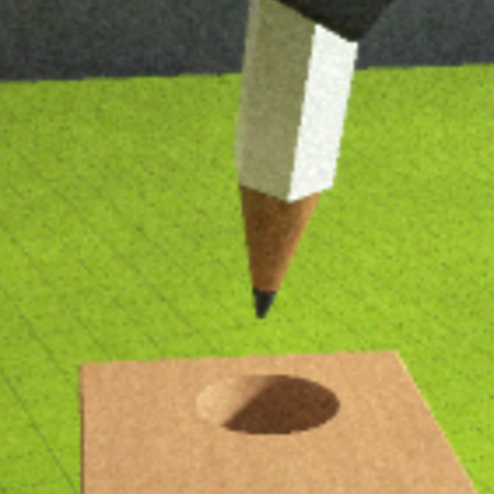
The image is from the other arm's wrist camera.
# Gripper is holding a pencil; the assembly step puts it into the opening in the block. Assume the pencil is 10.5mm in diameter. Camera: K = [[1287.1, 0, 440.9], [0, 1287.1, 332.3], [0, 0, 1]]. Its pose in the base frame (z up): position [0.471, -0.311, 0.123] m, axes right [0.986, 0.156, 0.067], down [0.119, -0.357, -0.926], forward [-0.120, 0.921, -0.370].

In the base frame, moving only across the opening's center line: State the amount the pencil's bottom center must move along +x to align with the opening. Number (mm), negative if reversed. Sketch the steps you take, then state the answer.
Move right ≈ 1.0 mm, along [0.96, 0.27, 0.00]
Move to the far side ≈ 1.0 mm, along [-0.27, 0.96, 0.00]
x: 1.0 × 0.96 + 1.0 × -0.27 = 0.7 mm
=> 0.7
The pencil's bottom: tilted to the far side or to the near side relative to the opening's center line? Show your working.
If it were straight, the pencil would be seen about 69° from end-on
It's seen about 48° from end-on
Its upper end leans 69 - 48 = 21° to the near side, so its bottom points to the far side
=> far side
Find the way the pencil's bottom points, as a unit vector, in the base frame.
[-0.19, 0.32, -0.93]
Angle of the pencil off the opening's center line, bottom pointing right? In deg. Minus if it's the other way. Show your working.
Bottom at [260, 316]
30 mm back along its center line: [295, 77]
If it were straight, that would be at [265, 34]
The difference has a component of 30.3 px right
At about 10.52 px/mm, that's 30.3 / 10.52 = 2.9 mm
Its upper end leans asin(2.9 / 30) = 6° that way, so its bottom points left
=> -6
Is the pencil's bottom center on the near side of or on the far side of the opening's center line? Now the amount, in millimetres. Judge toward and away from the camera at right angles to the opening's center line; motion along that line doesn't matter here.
1.0 mm to the near side
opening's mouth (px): [268, 402]
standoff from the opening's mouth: 10.8 mm
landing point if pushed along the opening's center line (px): [259, 406]
